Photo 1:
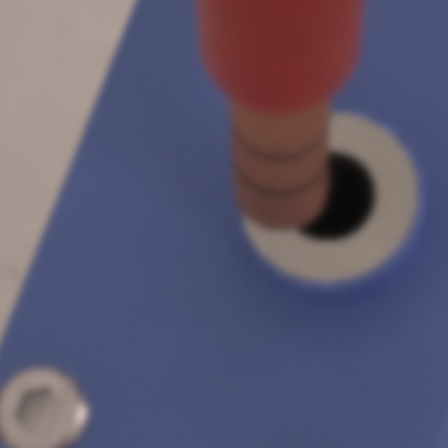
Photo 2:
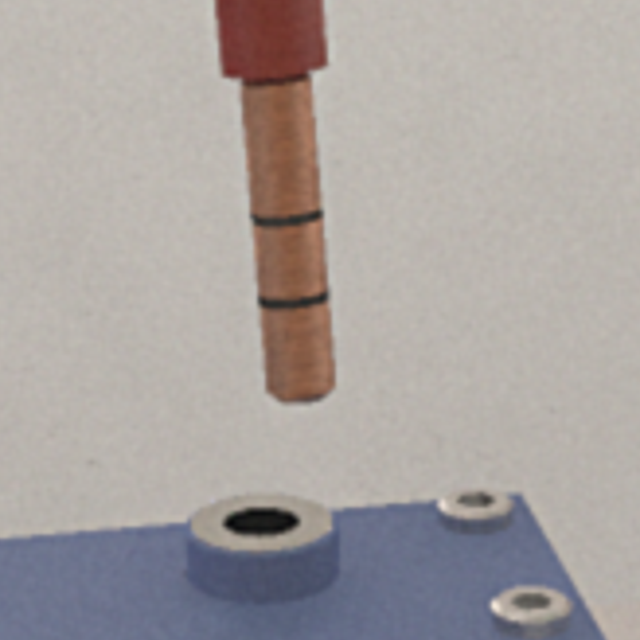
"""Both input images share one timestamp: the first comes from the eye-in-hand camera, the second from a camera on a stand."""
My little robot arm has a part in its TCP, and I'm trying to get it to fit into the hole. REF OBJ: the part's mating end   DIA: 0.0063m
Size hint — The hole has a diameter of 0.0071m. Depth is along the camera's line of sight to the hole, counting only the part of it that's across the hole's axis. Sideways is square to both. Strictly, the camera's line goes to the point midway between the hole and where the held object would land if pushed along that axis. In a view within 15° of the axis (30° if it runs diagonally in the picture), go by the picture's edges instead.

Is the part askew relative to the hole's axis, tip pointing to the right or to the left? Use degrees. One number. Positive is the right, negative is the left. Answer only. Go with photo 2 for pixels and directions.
3
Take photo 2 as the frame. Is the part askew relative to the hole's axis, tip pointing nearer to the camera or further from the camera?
nearer
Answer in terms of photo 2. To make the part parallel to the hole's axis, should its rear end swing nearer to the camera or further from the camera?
nearer
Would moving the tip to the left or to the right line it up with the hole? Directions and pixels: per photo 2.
left
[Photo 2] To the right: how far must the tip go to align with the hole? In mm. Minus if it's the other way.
-4.0
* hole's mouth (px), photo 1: [329, 196]
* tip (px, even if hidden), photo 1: [280, 191]
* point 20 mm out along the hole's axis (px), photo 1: [292, 104]
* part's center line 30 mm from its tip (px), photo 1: [280, 37]
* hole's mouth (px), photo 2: [261, 522]
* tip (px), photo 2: [302, 398]
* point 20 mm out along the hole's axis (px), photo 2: [255, 319]
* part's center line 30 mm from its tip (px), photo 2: [274, 69]
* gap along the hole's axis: 12.2 mm
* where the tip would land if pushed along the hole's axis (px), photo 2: [305, 521]
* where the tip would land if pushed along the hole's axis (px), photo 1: [303, 242]
